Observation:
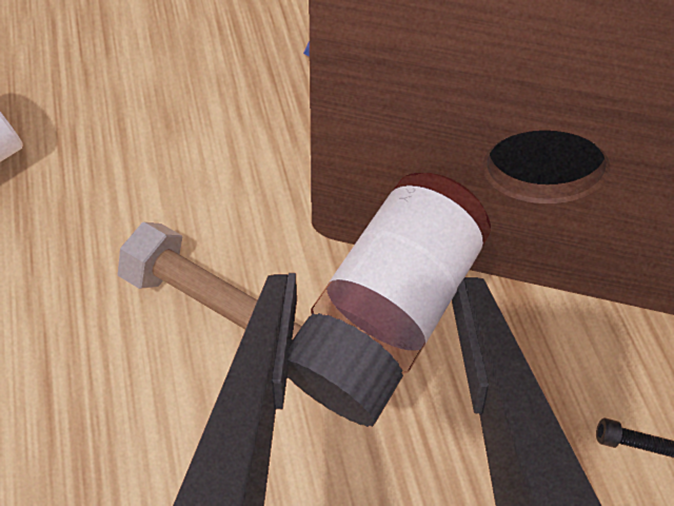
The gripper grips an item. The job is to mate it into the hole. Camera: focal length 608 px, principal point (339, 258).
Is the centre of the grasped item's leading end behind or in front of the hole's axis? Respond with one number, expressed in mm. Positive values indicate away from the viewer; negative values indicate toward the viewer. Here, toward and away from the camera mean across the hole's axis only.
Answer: 4.2
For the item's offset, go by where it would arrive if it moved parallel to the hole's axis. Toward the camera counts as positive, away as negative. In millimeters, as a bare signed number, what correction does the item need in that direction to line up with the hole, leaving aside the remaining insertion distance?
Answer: 4.2
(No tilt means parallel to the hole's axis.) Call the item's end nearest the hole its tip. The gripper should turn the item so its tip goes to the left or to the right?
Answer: So the tip goes to the left.
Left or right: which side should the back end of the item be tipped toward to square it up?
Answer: Right
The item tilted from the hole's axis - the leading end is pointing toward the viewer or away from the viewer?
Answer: Away
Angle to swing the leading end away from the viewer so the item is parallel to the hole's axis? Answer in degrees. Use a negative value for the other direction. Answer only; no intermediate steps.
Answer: -4
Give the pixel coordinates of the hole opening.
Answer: (544, 169)
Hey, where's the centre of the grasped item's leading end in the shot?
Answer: (445, 204)
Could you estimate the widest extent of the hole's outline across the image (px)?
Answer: 119
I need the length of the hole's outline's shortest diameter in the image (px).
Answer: 68
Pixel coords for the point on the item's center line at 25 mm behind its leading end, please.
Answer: (396, 282)
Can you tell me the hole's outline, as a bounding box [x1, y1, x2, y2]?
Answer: [486, 133, 605, 201]
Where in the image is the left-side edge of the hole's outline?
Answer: (486, 164)
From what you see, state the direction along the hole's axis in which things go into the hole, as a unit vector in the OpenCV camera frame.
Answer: [0.22, -0.87, 0.43]
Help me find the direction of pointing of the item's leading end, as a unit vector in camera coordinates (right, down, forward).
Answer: [0.53, -0.75, 0.39]
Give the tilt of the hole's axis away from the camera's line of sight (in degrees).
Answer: 54
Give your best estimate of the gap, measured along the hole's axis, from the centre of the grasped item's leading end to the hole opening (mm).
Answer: 10.3
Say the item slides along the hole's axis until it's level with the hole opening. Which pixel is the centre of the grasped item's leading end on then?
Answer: (451, 171)
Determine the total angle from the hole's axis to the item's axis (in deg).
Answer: 19
